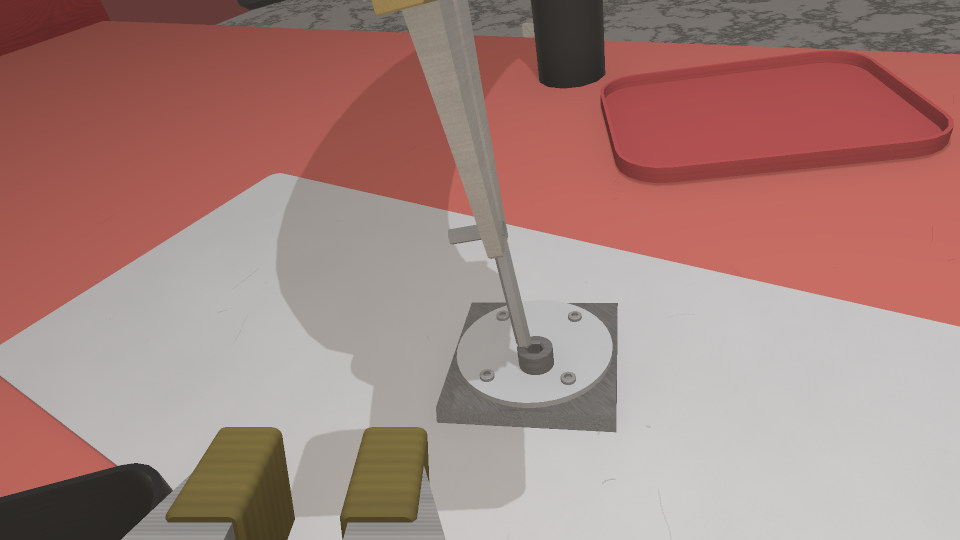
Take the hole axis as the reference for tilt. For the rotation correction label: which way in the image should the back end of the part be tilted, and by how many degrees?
Right, 6°
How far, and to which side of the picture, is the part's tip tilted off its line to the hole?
6° to the right
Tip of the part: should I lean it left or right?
Left.
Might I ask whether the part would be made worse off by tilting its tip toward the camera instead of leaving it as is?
Yes
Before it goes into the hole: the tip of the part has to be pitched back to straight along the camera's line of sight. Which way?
Away from the lens
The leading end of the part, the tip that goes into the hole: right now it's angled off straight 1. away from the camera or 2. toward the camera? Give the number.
2
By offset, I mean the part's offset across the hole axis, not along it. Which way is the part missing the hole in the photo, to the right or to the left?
It's missing it to the left.
